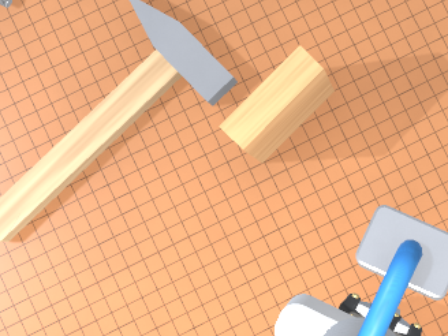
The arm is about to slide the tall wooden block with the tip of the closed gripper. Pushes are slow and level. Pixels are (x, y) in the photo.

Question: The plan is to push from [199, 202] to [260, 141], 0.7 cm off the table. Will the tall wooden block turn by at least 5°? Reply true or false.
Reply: false
